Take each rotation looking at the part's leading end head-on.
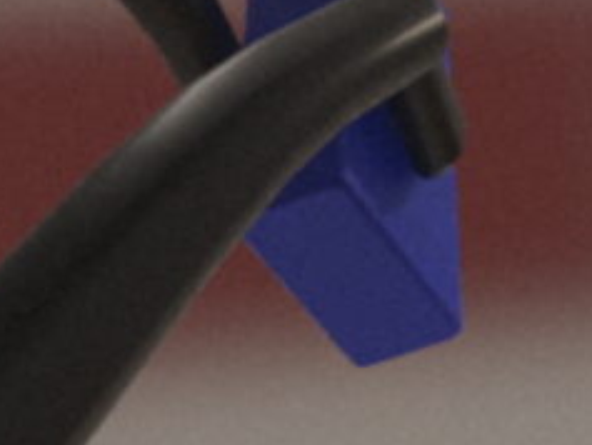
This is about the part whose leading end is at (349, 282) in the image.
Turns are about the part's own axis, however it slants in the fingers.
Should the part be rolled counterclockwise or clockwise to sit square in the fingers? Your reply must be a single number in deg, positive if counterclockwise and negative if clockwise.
-6
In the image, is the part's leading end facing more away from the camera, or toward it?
Toward
